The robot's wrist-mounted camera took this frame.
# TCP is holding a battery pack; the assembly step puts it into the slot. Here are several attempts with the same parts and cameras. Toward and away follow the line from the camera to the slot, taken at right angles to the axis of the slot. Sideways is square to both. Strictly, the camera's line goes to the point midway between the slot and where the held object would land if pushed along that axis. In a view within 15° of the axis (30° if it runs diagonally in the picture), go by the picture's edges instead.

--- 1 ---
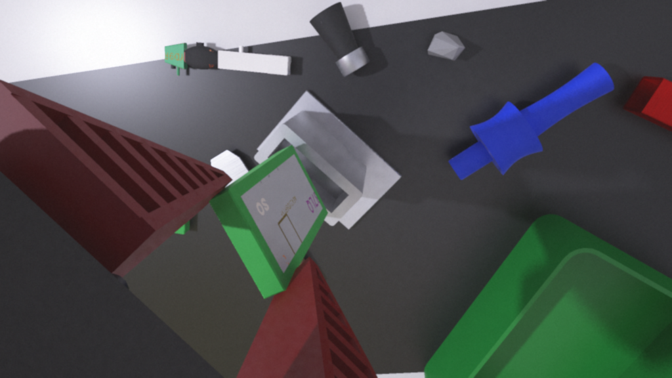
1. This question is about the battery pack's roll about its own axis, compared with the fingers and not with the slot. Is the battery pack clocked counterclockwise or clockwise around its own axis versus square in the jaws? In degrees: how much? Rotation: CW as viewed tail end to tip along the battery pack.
16° clockwise
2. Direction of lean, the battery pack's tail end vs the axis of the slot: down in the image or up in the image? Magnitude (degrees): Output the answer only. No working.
1° up
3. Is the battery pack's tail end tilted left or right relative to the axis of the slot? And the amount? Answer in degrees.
3° left
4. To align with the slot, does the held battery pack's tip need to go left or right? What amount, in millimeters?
1.6 mm right
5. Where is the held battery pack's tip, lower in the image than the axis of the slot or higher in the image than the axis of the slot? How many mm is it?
1.6 mm lower
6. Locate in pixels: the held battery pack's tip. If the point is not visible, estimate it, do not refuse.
(303, 182)
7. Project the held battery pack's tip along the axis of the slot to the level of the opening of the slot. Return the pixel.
(305, 179)
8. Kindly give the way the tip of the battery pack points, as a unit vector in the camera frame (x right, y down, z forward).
[0.16, -0.26, 0.95]

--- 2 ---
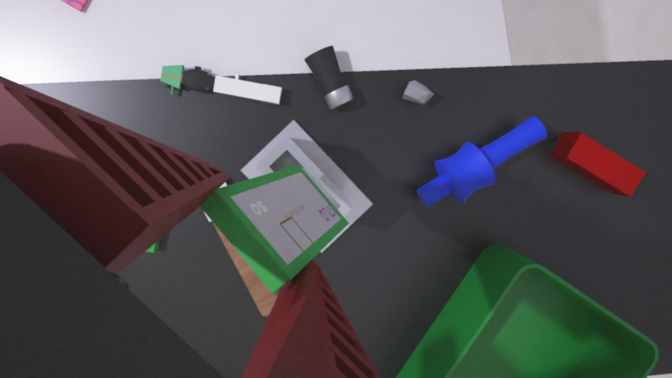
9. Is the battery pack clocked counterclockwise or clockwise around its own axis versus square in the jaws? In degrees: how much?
1° counterclockwise
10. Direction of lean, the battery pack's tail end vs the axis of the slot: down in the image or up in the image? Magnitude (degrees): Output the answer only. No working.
3° down
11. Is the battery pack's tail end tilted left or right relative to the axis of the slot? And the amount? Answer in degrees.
20° left
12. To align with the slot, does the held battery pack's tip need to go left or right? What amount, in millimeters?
5.6 mm left
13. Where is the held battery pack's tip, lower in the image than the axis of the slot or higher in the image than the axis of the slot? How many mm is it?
3.4 mm lower
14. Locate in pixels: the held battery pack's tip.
(318, 199)
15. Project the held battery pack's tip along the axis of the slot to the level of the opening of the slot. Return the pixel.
(315, 192)
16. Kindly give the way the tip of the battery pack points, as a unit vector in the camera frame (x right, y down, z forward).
[0.26, -0.15, 0.95]

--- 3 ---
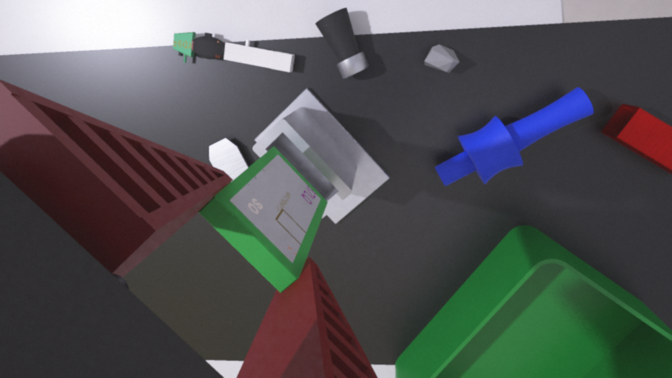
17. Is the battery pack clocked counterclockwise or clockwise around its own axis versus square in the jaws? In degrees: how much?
0°
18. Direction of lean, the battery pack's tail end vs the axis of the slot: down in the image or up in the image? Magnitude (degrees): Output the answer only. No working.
0°
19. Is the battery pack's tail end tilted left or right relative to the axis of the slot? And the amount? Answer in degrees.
0°
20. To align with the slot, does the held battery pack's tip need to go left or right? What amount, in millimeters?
0.0 mm
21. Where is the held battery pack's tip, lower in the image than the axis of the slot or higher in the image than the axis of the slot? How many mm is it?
0.0 mm
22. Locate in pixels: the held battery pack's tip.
(295, 179)
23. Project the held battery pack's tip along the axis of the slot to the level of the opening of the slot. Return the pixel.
(302, 170)
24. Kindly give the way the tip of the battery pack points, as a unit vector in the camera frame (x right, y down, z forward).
[0.10, -0.28, 0.95]

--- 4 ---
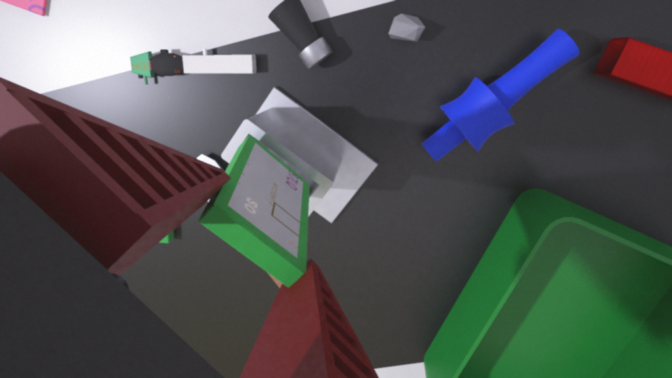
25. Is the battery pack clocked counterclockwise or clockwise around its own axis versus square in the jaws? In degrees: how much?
4° counterclockwise
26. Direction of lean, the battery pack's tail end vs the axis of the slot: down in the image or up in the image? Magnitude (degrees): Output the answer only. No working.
6° down
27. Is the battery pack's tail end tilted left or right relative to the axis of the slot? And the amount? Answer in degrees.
8° right
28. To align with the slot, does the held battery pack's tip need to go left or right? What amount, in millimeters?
0.1 mm left
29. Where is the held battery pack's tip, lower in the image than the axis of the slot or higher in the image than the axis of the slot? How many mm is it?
3.2 mm higher
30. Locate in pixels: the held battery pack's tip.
(274, 165)
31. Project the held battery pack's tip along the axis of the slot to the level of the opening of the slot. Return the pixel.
(276, 163)
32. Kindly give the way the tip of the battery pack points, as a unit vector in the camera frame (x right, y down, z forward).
[-0.04, -0.38, 0.93]

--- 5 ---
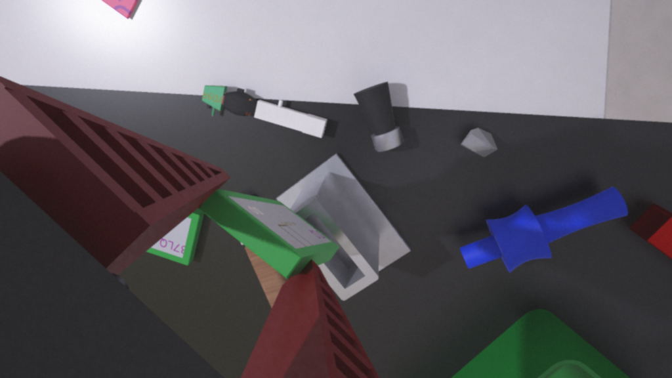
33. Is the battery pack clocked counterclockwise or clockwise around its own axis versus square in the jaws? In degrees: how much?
11° counterclockwise
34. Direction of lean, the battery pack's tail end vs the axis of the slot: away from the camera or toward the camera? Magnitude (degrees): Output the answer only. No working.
19° toward
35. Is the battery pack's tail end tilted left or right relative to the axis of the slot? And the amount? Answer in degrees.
10° left
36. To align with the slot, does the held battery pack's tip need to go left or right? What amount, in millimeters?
15.6 mm right
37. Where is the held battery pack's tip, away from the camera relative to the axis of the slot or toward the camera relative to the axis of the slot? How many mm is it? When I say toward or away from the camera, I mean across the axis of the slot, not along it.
9.0 mm toward
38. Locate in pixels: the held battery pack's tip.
(304, 230)
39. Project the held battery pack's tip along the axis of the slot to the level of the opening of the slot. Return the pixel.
(306, 226)
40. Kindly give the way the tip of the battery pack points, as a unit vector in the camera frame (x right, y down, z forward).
[0.16, 0.09, 0.98]

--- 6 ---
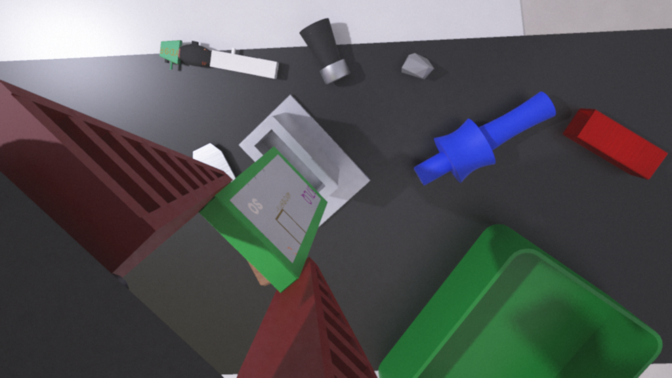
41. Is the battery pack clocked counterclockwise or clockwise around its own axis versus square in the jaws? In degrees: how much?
0°
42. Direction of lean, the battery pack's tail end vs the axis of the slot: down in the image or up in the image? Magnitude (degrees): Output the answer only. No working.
5° down
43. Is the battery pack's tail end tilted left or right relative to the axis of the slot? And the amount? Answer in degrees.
5° left
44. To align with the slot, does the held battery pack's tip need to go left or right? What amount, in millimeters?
5.9 mm left
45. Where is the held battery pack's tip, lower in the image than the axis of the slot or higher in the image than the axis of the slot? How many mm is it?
2.4 mm lower
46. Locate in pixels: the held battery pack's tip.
(295, 179)
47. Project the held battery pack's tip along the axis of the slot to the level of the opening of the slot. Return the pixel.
(300, 170)
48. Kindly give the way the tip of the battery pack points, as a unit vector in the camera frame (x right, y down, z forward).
[0.10, -0.28, 0.95]

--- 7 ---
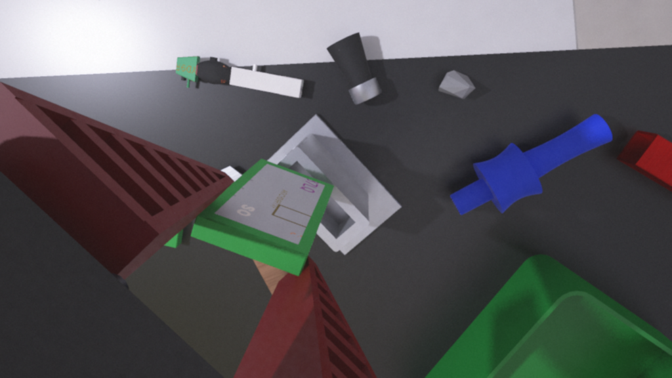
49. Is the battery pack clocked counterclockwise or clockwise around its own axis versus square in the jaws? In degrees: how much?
27° counterclockwise
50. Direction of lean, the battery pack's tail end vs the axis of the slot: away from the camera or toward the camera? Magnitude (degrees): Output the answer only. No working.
4° away
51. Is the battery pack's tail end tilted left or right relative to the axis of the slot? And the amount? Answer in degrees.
1° left
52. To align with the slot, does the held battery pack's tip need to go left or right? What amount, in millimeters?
14.3 mm right
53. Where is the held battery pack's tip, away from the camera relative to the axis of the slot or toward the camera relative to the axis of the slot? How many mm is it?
5.3 mm toward
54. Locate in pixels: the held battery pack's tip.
(295, 179)
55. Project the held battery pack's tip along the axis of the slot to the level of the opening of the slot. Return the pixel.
(296, 178)
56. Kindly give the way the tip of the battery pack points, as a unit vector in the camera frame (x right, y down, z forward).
[0.10, -0.28, 0.95]

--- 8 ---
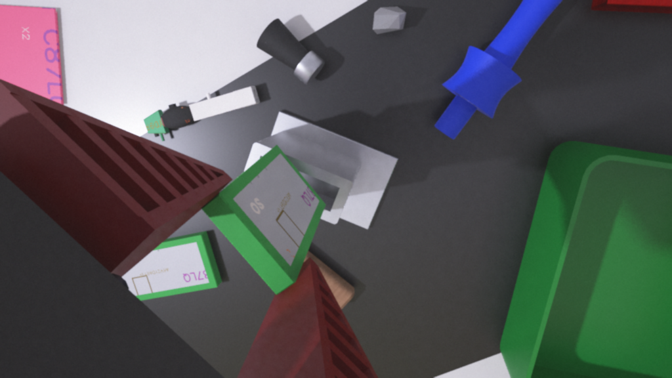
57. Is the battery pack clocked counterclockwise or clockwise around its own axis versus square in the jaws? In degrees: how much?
5° clockwise
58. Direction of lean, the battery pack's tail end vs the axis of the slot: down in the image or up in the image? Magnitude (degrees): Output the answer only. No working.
3° down
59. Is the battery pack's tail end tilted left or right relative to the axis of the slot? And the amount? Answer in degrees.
2° right
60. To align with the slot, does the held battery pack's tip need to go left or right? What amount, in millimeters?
1.0 mm left
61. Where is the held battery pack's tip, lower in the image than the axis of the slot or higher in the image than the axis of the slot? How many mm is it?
3.0 mm higher
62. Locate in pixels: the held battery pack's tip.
(295, 179)
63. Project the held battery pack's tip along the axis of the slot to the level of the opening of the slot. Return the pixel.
(297, 177)
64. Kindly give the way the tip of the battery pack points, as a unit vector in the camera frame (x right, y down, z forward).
[0.10, -0.28, 0.95]
